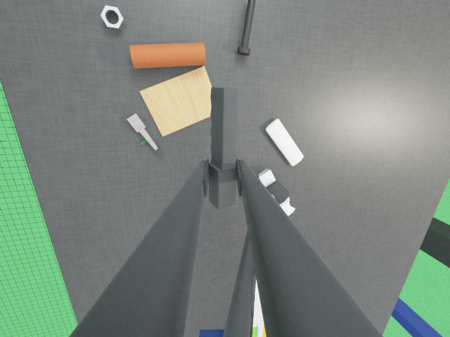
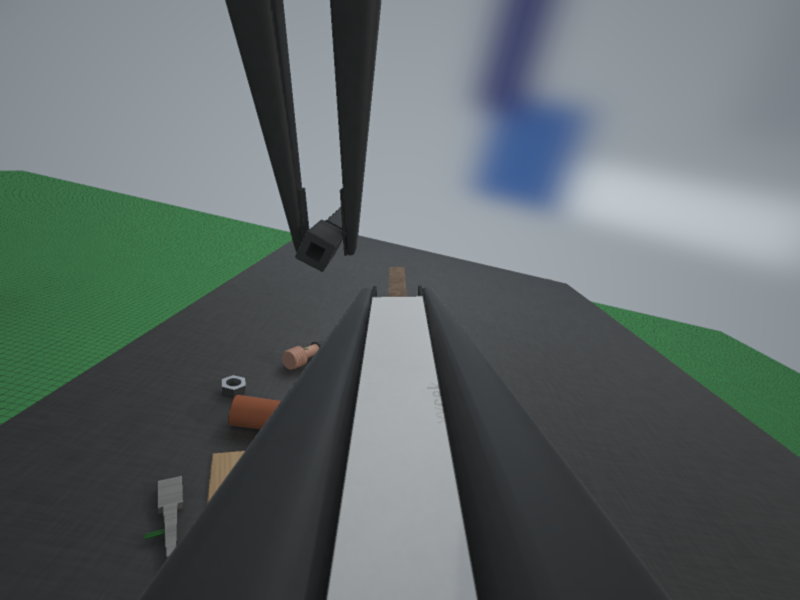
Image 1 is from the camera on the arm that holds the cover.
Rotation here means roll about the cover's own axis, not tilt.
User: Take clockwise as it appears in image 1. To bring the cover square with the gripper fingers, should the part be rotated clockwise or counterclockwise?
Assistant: clockwise

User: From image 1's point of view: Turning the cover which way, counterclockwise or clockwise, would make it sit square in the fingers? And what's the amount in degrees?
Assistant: clockwise, 30.0 degrees

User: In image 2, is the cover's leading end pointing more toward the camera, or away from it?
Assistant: toward
